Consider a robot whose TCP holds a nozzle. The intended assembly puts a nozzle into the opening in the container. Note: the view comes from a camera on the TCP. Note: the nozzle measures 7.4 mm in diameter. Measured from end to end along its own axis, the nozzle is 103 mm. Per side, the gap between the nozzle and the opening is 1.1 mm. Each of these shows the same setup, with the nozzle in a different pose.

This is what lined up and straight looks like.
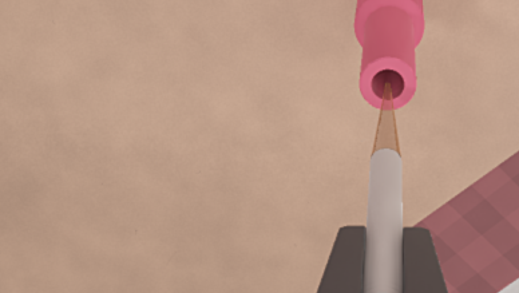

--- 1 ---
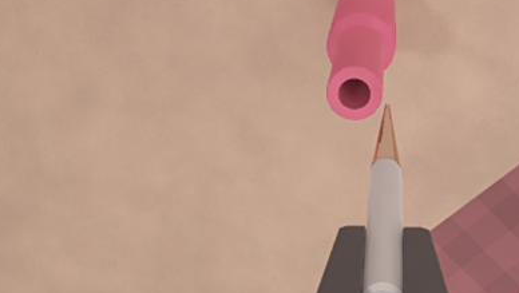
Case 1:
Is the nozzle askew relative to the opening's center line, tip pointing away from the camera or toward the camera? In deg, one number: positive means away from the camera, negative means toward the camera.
0

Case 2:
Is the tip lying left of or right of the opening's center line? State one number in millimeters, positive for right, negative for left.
9.8
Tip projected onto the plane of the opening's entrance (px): (387,104)
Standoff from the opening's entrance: 1.7 mm
